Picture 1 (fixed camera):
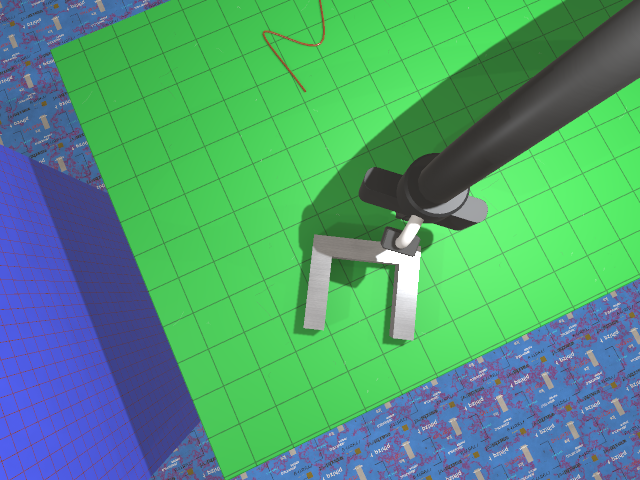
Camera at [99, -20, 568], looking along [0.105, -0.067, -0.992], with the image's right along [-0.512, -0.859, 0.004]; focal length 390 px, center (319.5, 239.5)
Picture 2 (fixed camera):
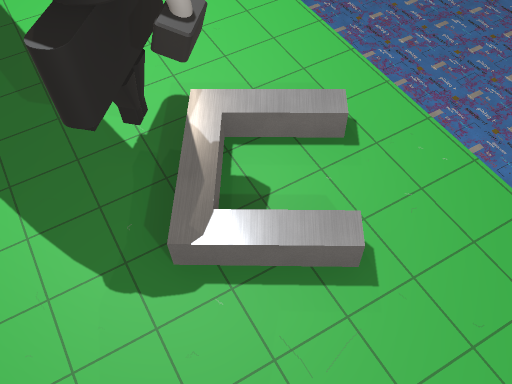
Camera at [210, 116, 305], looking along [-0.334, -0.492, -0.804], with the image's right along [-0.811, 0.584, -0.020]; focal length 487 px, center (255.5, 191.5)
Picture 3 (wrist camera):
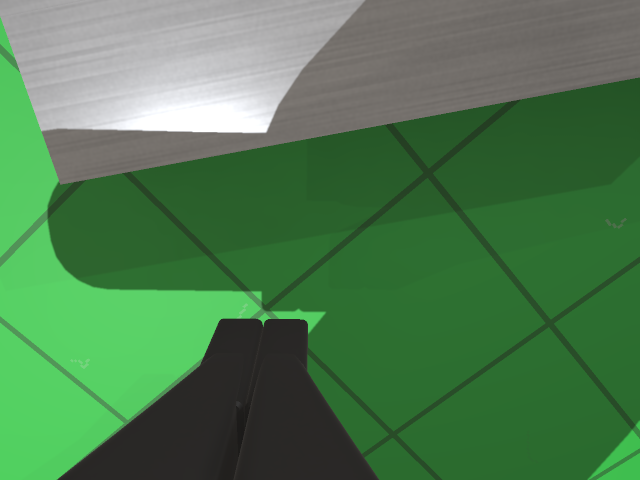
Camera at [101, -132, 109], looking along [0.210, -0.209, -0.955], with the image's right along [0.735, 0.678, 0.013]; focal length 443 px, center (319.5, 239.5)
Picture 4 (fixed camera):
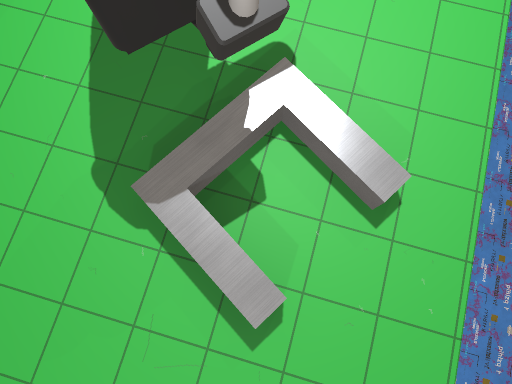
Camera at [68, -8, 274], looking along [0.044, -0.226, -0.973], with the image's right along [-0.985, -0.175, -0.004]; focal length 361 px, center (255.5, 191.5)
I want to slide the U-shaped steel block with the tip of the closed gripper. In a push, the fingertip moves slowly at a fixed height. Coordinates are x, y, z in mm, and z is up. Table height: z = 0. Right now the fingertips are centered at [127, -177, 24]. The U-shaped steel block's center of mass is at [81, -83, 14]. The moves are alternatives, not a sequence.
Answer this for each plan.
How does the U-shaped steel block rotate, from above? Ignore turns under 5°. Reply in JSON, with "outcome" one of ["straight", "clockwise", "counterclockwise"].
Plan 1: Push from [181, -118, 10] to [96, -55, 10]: {"outcome": "counterclockwise"}
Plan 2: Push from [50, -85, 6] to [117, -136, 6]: {"outcome": "counterclockwise"}
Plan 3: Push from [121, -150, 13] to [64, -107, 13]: {"outcome": "clockwise"}
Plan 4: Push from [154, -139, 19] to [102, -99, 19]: {"outcome": "straight"}
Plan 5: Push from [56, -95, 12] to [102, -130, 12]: {"outcome": "counterclockwise"}
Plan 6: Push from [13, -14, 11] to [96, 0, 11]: {"outcome": "clockwise"}
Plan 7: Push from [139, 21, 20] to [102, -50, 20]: {"outcome": "straight"}
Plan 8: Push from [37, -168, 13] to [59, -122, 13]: {"outcome": "straight"}
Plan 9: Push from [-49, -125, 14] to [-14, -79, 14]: {"outcome": "clockwise"}
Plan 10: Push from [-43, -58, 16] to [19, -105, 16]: {"outcome": "counterclockwise"}
